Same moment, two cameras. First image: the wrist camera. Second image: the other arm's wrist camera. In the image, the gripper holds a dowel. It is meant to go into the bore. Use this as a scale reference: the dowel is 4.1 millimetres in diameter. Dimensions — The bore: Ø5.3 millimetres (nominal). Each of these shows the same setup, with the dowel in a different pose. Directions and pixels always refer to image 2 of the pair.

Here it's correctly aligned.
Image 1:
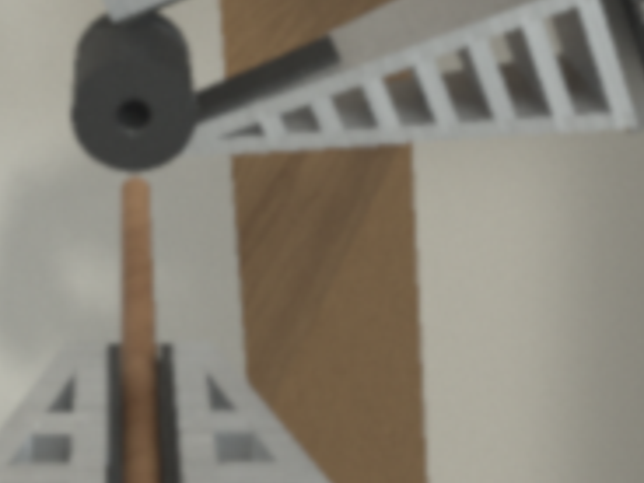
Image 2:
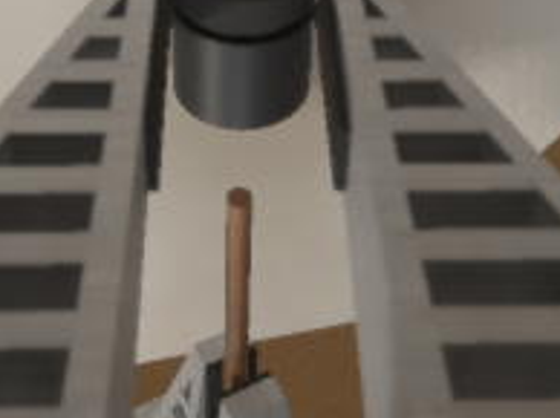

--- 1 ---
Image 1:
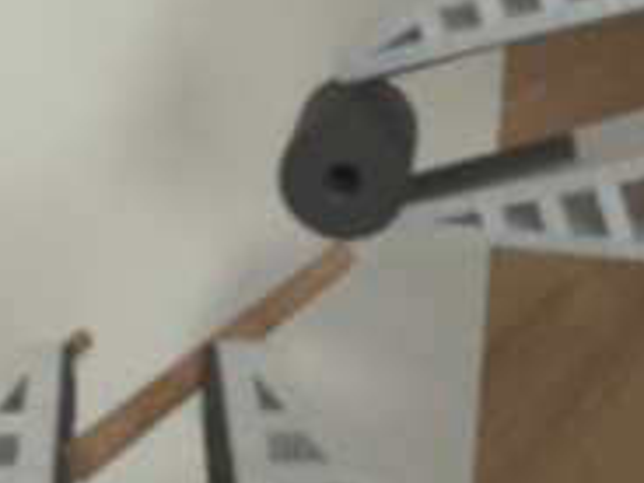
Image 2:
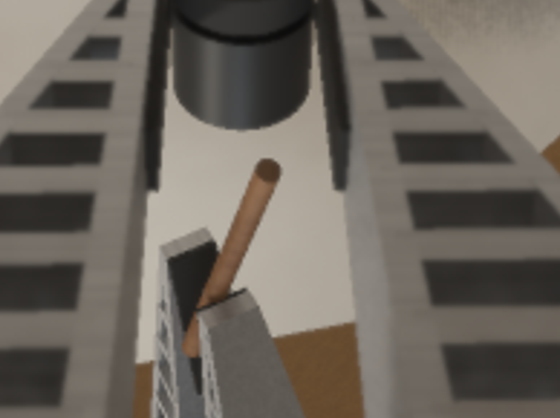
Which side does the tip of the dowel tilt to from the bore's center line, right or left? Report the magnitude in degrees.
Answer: 11° right
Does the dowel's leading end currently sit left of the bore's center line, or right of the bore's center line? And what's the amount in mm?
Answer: 4.3 mm right
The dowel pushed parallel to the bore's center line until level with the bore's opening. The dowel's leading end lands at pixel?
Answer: (271,84)
